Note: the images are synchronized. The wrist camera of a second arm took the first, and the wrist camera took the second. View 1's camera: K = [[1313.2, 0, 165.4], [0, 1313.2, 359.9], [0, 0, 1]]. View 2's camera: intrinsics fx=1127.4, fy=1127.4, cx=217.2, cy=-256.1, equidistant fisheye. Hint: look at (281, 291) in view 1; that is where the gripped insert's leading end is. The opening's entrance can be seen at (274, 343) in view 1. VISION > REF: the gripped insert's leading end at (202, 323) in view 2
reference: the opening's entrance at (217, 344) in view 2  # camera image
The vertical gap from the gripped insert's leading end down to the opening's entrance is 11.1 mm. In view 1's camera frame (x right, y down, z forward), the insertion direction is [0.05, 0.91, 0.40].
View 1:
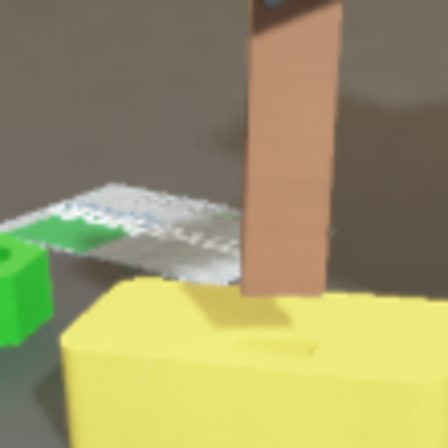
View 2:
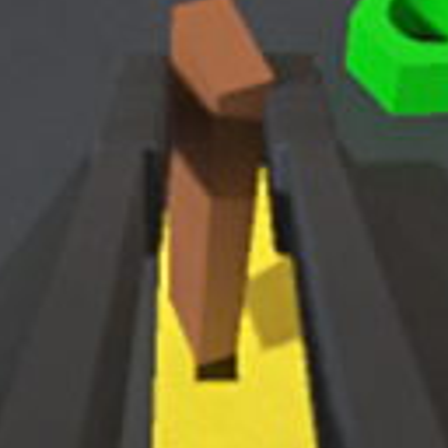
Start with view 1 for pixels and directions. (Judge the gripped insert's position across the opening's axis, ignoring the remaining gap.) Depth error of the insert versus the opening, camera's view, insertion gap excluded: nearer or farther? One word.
nearer
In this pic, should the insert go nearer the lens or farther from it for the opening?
Farther
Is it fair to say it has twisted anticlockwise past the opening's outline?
Yes
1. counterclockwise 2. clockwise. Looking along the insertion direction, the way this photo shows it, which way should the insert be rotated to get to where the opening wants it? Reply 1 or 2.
2
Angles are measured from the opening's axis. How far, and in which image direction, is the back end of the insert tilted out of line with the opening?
4° to the right
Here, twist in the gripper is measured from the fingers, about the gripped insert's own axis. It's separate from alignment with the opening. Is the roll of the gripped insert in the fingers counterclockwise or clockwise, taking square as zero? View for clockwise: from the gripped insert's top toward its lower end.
Counterclockwise
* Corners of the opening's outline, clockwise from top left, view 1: (241, 332), (319, 339), (308, 355), (229, 347)
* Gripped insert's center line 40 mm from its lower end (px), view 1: (292, 56)
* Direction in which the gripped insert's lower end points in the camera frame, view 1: [-0.01, 0.92, 0.38]
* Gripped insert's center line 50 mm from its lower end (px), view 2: (214, 145)
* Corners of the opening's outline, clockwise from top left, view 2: (196, 309), (238, 309), (239, 380), (195, 380)
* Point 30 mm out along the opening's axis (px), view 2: (217, 248)
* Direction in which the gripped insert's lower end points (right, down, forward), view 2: [-0.04, 0.84, 0.55]
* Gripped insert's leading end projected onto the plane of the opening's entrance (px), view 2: (202, 355)
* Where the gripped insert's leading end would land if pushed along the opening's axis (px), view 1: (282, 350)
